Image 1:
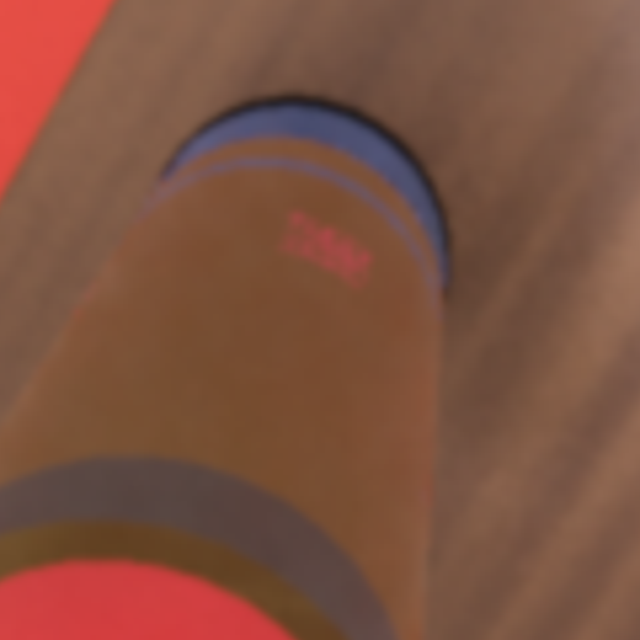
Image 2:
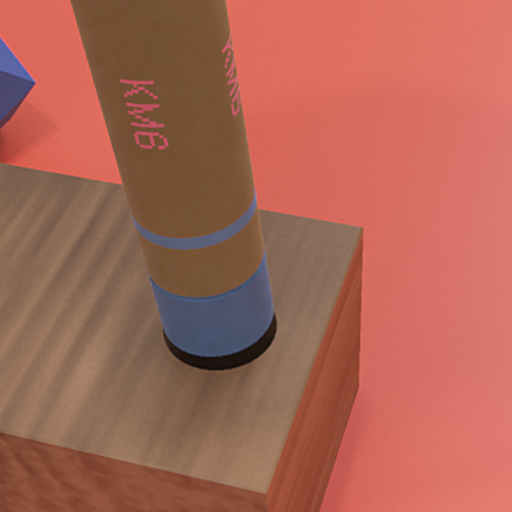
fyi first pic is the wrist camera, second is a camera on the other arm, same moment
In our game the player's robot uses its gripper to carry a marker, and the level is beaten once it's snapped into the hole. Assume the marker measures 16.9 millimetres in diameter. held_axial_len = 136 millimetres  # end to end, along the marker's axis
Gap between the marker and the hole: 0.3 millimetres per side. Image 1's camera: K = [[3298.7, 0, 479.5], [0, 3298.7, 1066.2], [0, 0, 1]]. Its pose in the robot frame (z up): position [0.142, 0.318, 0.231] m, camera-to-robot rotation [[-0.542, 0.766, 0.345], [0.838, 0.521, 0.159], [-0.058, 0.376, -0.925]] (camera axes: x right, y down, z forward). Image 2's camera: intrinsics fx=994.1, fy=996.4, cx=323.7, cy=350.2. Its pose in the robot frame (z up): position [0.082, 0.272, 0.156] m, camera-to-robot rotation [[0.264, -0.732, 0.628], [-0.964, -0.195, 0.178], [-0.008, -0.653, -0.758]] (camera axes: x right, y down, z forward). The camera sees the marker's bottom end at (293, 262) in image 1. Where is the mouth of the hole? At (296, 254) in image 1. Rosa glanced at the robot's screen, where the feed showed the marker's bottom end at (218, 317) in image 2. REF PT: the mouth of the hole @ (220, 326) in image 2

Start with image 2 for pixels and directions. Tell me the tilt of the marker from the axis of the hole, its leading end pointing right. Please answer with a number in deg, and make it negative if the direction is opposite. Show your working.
Leading end at (218, 317)
50 mm back along its center line: (154, 22)
If it were straight, that would be at (180, 19)
The difference has a component of 26.0 px left
At about 8.86 px/mm, that's 26.0 / 8.86 = 2.9 mm
Its rear end leans asin(2.9 / 50) = 3° that way, so its leading end points right
Answer: 3
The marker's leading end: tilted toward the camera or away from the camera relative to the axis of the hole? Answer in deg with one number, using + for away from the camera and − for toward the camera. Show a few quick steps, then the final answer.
If it were straight, the marker would be seen about 43° from end-on
It's seen about 43° from end-on
Its rear end leans 43 - 43 = 0°
Answer: 0
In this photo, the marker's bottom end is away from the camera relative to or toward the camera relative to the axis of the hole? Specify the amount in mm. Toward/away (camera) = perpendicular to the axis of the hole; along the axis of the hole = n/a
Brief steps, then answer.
Leading end at (218, 317), hole at (220, 326)
Gap along the axis ≈ 1.9 mm
Pushed straight in, it lands at (220, 326)
Its miss has a component of 0.5 px away from the camera
Scale that way ≈ 4.82 px/mm
Offset = 0.5 / 4.82 = 0.1 mm
Answer: 0.1 mm away
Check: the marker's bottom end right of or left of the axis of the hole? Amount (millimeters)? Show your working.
Leading end at (218, 317), hole at (220, 326)
Gap along the axis ≈ 1.9 mm
Pushed straight in, it lands at (220, 326)
Its miss has a component of 0.2 px left
Scale that way ≈ 6.56 px/mm
Offset = 0.2 / 6.56 = 0.0 mm
Answer: 0.0 mm
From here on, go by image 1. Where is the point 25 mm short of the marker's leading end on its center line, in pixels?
(266, 343)
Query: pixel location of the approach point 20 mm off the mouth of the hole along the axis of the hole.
(253, 313)
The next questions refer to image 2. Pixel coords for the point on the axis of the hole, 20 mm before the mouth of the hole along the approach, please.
(207, 229)
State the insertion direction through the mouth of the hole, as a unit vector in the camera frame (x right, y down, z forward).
[0.01, 0.65, 0.76]
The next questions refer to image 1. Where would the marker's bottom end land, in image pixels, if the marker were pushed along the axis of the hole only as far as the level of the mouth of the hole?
(297, 257)
